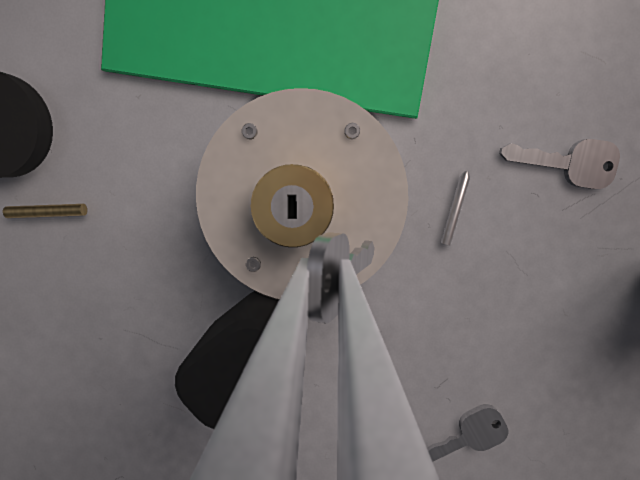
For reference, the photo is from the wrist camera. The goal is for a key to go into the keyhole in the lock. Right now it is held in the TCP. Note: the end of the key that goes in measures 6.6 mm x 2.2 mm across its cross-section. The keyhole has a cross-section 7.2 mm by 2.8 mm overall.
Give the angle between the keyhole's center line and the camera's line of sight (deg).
7
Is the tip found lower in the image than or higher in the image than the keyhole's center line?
Lower
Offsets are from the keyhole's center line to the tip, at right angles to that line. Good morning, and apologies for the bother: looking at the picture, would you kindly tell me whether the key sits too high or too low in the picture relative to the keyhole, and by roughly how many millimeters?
Too low, by 12.7 mm
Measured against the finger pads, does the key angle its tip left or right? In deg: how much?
20° right
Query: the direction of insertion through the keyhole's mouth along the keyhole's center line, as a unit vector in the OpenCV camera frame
[0.02, -0.16, 0.99]
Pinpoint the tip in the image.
(370, 250)
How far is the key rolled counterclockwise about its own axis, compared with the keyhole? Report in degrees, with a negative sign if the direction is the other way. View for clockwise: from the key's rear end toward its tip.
-2
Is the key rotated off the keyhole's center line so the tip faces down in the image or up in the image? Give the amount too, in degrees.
1° down
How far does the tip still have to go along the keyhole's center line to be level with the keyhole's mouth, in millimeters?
Can't tell exactly when looking along the axis: about 0 to 5 mm. A look from the side would settle it.
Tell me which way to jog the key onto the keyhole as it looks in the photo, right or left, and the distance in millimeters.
Left, 23.3 millimeters
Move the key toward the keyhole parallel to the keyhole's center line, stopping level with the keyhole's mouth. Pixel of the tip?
(370, 249)
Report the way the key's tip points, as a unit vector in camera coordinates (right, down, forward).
[0.36, -0.13, 0.92]
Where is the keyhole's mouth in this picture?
(292, 206)
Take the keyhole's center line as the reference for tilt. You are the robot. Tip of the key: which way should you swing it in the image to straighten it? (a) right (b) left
b
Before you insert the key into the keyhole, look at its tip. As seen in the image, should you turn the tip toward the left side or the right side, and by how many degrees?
The left side, 20 degrees
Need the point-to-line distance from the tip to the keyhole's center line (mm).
26.5
